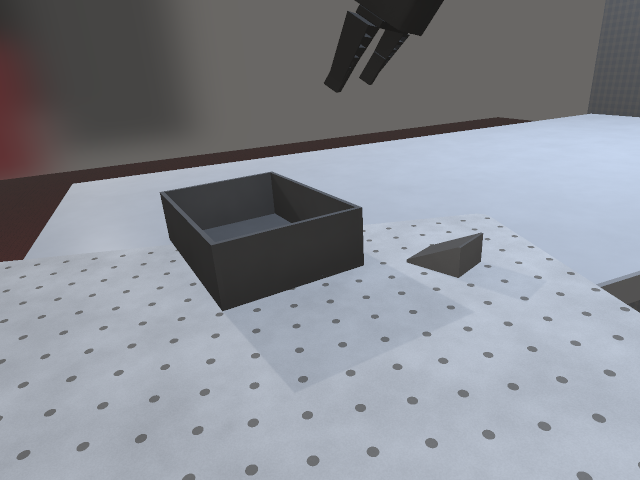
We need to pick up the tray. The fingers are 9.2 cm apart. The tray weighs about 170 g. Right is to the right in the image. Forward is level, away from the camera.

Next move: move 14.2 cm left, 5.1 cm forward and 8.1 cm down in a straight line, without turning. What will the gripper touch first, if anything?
Nothing
